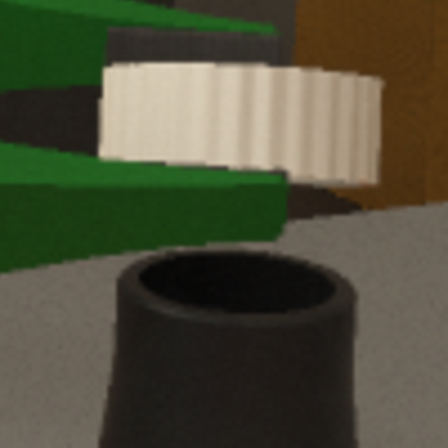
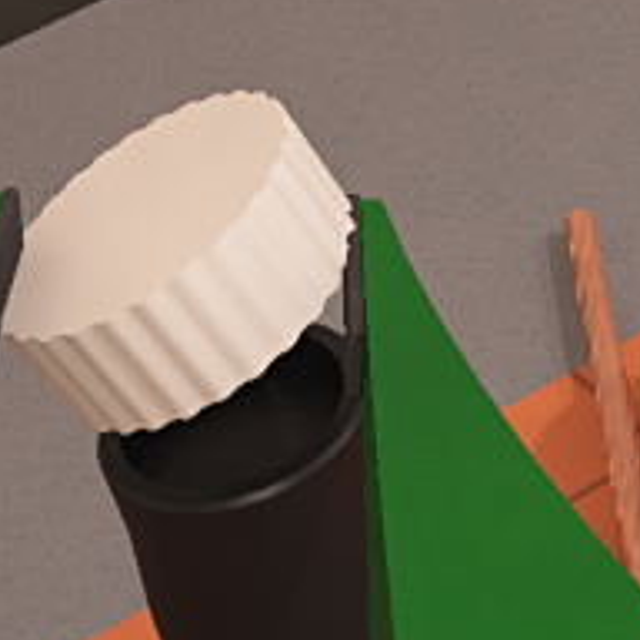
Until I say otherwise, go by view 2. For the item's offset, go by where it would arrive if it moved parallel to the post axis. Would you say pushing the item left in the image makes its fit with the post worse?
No
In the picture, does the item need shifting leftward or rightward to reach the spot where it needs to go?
It needs shifting leftward.
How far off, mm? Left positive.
-2 mm
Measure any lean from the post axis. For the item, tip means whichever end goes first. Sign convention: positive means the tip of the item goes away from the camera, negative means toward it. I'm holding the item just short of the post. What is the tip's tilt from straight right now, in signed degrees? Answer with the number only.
-5
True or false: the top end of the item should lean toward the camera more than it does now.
True
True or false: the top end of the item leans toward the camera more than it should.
False
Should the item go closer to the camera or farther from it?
Farther
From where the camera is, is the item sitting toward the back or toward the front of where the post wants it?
front
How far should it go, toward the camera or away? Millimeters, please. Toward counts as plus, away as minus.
-1 mm
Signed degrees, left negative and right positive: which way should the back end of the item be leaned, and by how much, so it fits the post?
+16°
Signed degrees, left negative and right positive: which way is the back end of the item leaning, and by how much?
-16°
